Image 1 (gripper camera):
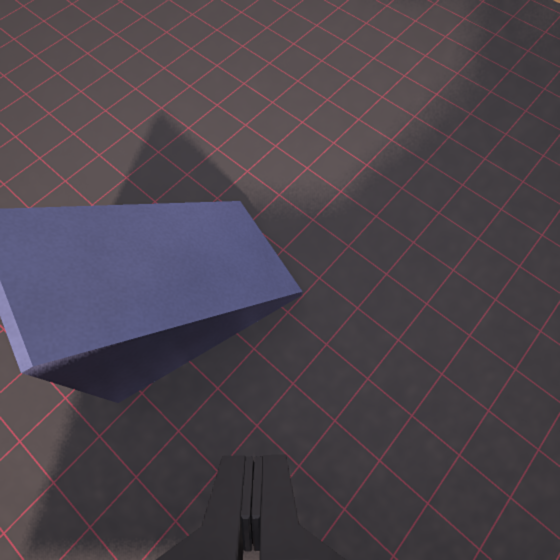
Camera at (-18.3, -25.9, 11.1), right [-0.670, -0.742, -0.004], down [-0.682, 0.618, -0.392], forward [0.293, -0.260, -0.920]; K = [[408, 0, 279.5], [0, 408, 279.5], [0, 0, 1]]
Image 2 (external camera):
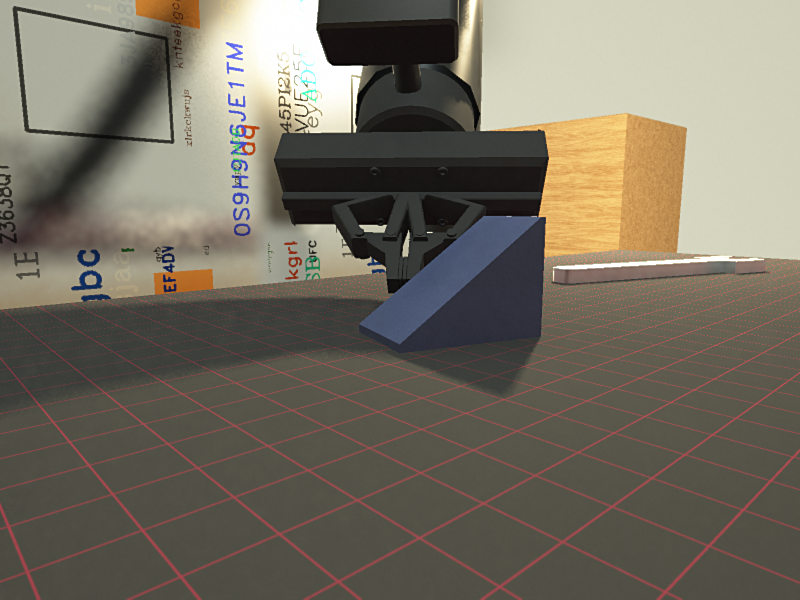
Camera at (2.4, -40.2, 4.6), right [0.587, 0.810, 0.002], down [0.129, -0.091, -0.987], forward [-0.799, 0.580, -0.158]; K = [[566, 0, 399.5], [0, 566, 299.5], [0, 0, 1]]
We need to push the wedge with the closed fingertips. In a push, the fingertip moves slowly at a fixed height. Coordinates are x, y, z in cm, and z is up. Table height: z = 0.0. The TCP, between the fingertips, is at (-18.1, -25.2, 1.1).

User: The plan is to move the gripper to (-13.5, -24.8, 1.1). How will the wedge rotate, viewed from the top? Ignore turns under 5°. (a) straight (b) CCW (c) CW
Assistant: c
